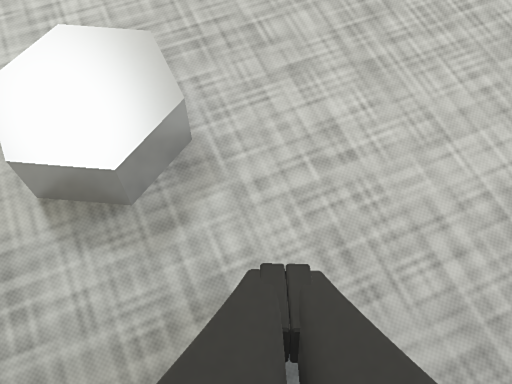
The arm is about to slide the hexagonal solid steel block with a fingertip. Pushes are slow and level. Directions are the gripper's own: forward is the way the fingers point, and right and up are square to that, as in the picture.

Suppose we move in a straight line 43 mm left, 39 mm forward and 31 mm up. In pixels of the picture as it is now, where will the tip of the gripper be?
(123, 99)

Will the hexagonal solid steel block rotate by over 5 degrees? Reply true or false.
true

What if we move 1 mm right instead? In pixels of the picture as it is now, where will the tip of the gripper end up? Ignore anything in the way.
(289, 278)
